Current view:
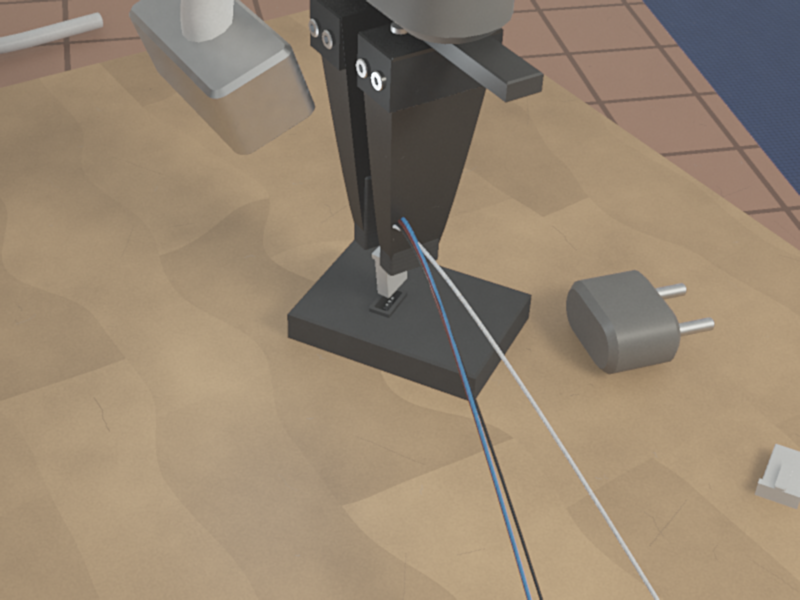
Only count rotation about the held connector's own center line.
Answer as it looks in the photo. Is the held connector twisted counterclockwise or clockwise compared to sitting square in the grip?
counterclockwise

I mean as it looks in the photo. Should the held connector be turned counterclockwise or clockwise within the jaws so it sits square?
clockwise

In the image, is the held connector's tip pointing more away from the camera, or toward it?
away

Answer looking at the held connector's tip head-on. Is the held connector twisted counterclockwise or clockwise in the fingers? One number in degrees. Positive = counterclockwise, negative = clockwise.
-22
